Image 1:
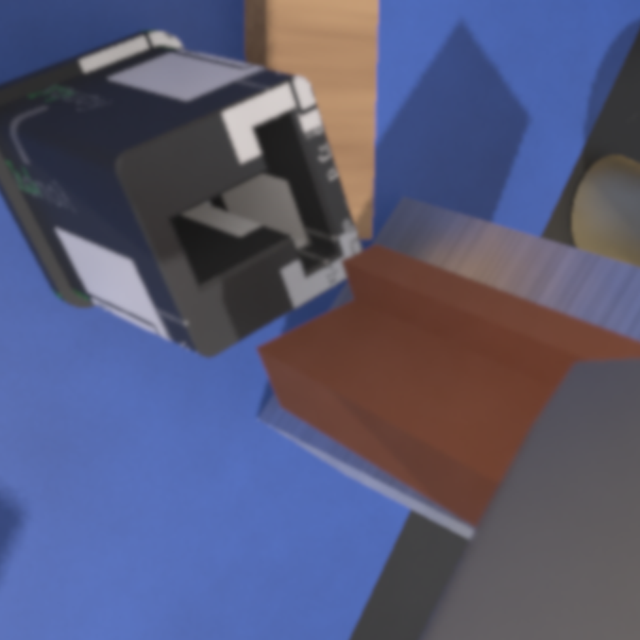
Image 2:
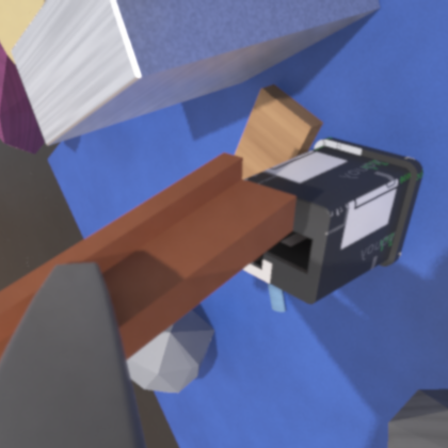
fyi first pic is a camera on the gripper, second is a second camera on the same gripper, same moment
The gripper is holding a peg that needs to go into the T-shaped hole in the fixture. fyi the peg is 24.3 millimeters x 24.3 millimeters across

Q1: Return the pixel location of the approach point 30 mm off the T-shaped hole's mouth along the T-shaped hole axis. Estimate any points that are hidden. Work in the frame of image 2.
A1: (207, 276)
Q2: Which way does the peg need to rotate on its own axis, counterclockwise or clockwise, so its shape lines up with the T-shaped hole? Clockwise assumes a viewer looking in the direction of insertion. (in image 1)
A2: counterclockwise
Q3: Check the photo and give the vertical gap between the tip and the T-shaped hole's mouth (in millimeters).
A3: 11 mm
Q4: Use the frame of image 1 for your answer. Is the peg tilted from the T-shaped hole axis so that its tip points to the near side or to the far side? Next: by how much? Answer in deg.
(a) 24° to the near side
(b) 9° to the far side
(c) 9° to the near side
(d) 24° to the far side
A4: b
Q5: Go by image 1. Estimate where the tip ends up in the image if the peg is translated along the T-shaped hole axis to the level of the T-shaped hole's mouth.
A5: (290, 324)
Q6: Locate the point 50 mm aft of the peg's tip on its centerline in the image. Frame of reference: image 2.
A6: (138, 285)
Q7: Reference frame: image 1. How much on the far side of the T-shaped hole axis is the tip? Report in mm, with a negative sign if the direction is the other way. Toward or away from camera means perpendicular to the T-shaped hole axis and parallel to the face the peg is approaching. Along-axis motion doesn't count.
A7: 13
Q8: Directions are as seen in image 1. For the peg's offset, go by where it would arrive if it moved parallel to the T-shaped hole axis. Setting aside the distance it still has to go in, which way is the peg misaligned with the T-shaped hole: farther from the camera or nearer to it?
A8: Farther
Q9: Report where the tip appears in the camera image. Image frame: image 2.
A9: (259, 199)
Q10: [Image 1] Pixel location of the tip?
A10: (332, 341)
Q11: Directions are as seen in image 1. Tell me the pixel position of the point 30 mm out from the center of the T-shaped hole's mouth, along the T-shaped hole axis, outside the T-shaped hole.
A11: (382, 264)
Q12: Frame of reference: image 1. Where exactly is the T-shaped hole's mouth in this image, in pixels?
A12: (255, 219)
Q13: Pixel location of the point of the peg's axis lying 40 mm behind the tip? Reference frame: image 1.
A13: (479, 415)
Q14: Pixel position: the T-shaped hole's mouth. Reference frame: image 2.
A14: (276, 241)
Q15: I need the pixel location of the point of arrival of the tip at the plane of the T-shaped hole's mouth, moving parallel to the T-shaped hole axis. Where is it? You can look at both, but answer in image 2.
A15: (285, 187)
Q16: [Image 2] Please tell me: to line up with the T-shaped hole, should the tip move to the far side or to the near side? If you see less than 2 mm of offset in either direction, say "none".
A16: far side
